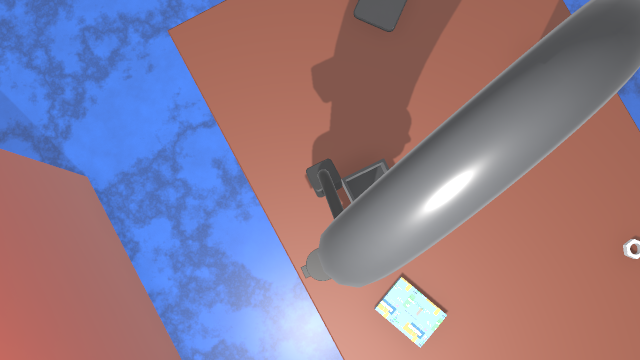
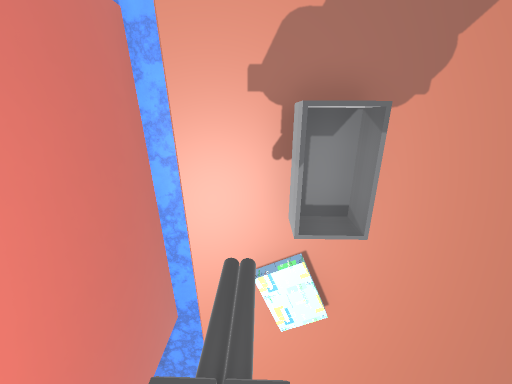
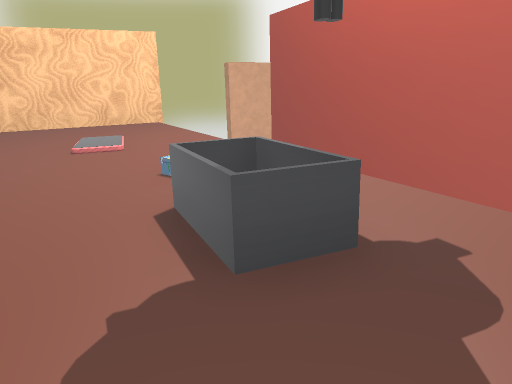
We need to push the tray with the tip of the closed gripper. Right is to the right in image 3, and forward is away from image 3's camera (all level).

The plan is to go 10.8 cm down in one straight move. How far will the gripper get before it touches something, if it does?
All the way
